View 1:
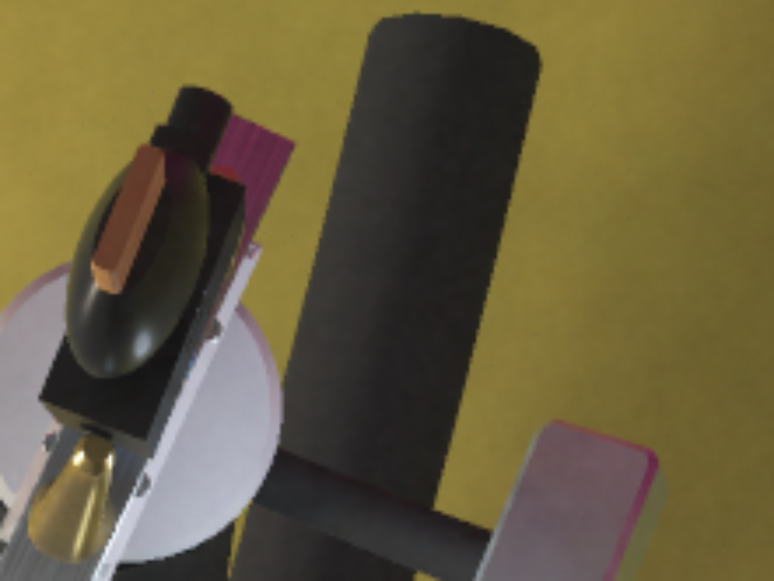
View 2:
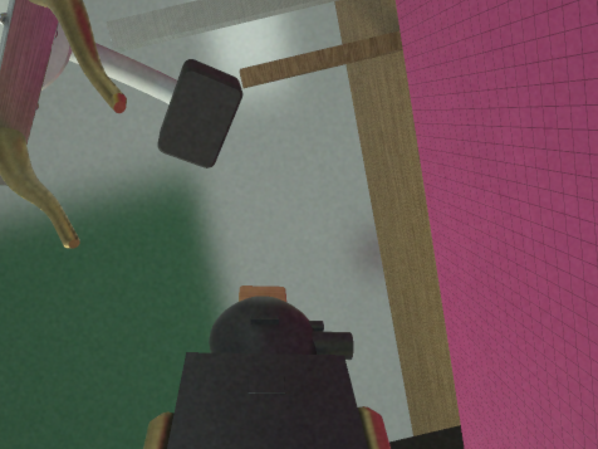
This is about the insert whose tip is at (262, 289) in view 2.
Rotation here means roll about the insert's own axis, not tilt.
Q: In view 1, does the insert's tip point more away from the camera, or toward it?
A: toward
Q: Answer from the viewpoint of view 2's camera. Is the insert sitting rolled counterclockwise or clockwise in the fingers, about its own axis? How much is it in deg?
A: clockwise, 3.2°
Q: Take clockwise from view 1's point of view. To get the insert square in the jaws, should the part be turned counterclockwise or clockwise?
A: clockwise
